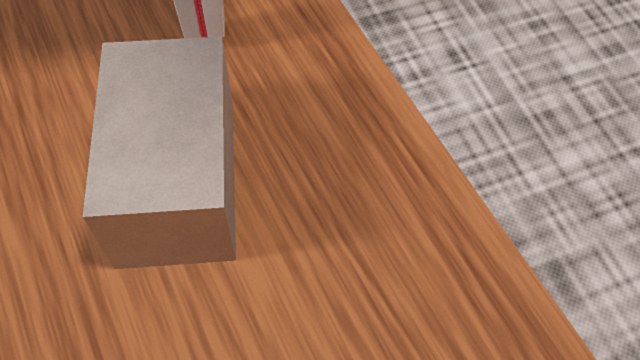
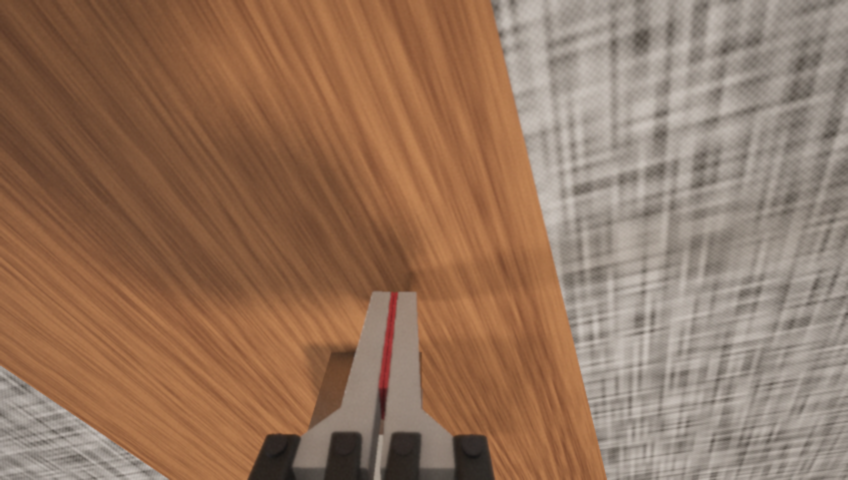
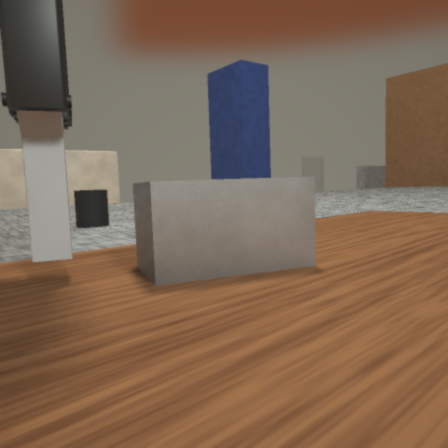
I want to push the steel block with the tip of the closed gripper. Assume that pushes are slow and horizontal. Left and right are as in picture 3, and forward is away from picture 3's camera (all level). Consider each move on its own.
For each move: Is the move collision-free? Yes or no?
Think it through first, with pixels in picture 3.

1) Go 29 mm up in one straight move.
Path of the gripper's tip: [53, 257] to [47, 184]
Height above the table: 9 mm to 38 mm
Nothing is in the way.
Answer: Yes

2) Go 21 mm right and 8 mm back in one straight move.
Path of the gripper's tip: [53, 257] to [99, 258]
Height above the table: 9 mm to 9 mm
Nothing is in the way.
Answer: Yes
